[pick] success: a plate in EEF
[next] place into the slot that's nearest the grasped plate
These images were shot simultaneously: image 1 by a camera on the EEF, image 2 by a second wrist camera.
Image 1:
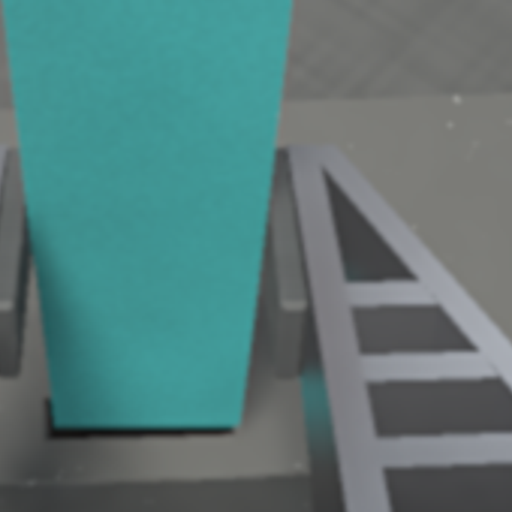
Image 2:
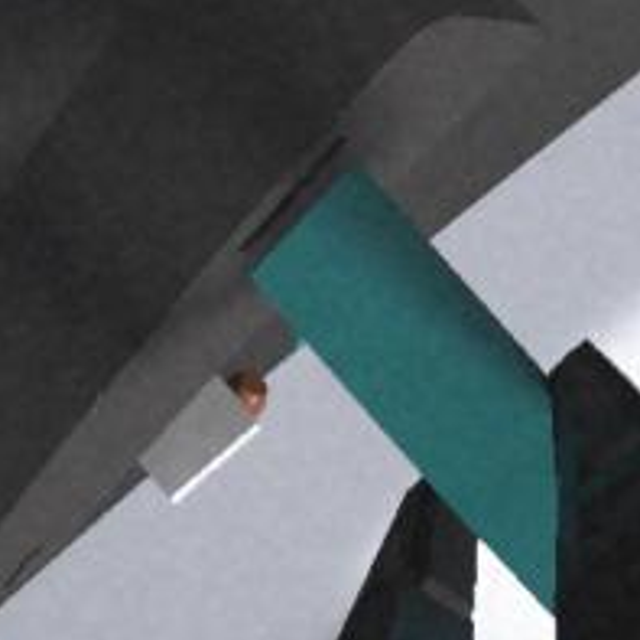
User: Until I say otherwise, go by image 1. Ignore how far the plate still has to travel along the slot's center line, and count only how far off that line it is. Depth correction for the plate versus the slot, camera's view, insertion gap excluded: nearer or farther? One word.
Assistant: farther

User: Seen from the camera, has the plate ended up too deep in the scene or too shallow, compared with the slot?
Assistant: Too shallow

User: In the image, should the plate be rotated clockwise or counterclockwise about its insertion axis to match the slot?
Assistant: counterclockwise

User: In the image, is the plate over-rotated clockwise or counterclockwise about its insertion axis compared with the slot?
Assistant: clockwise

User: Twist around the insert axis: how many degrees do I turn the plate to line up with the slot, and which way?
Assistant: 2°, counterclockwise

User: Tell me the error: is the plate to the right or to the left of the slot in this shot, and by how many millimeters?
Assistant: To the right, 1.0 millimeters

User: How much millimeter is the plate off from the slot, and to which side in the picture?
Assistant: 1.0 mm to the right
